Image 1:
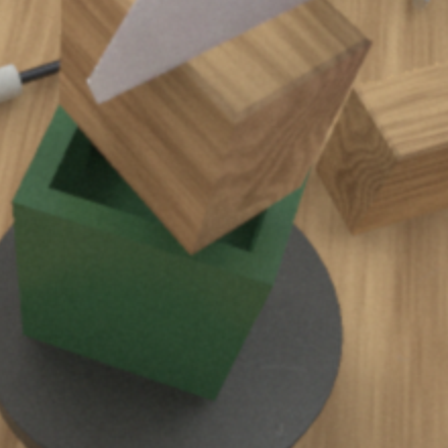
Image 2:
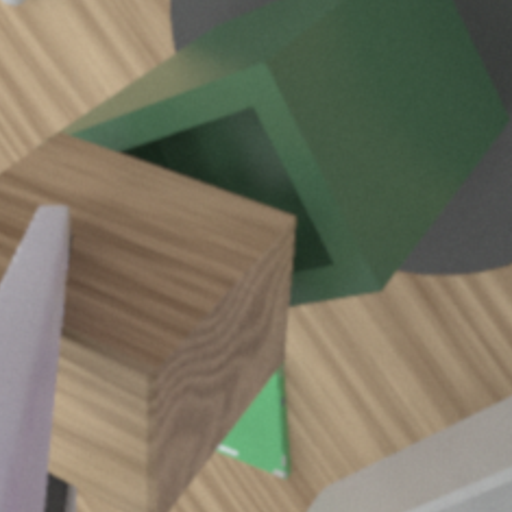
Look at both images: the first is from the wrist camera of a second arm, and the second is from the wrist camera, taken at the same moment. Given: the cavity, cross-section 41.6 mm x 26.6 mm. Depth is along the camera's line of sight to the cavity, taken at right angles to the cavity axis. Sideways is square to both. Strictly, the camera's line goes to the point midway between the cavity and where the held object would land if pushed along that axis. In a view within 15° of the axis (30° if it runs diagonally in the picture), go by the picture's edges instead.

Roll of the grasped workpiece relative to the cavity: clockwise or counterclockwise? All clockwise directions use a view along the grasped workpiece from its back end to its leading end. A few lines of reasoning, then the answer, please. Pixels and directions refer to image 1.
Across its leading end, its midline runs from [115, 79] to [243, 219]
Matched to the cavity, that would run from [79, 115] to [276, 178]
So it's rolled about 34° clockwise
So: Clockwise
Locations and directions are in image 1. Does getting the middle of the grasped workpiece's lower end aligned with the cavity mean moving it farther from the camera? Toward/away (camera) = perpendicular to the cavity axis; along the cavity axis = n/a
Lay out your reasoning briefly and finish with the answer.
Image 1: leading end at [176, 146], cavity at [169, 167]
Image 2: leading end at [172, 240], cavity at [193, 212]
Let g be the gap along the axis, d the offset away from image 1's camera, and s the offset to the right in image 1
s ≈ 0.5 mm
In image 1 it looks 3.9 mm out along the axis: 0.63 g + 0.78 d = 3.9
In image 2 it looks 5.2 mm out along the axis: 0.73 g - 0.13 d - 0.67 s = 5.2
Solving: g = 7.4 mm, d = -1.0 mm
So: Yes
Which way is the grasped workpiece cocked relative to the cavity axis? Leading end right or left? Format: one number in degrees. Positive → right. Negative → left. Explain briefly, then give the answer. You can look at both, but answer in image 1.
Leading end at [176, 146]
20 mm back along its center line: [195, 68]
If it were straight, that would be at [193, 67]
The difference has a component of 2.2 px right
At about 6.04 px/mm, that's 2.2 / 6.04 = 0.4 mm
Its back end leans asin(0.4 / 20) = 1° that way, so its leading end points left
So: -1
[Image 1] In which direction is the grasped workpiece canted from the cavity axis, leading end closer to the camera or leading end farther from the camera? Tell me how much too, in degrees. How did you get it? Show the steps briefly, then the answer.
If it were straight, the grasped workpiece would be seen about 40° from end-on
It's seen about 40° from end-on
Its back end leans 40 - 40 = 0°
So: 0°
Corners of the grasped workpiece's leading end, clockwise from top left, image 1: [64, 106], [163, 52], [293, 188], [191, 251]
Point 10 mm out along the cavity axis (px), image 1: [176, 133]
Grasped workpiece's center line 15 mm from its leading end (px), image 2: [115, 295]
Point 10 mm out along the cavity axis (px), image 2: [157, 245]
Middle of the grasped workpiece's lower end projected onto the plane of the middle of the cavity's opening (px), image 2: [199, 216]
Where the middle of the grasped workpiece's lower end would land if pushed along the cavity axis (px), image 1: [171, 171]
